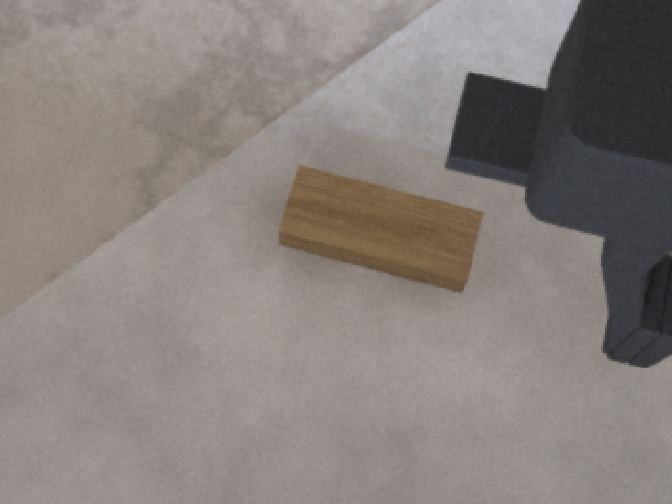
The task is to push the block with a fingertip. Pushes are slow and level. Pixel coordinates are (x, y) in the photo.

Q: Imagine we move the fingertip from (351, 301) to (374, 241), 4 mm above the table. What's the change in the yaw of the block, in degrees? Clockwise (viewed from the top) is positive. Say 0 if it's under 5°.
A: 0
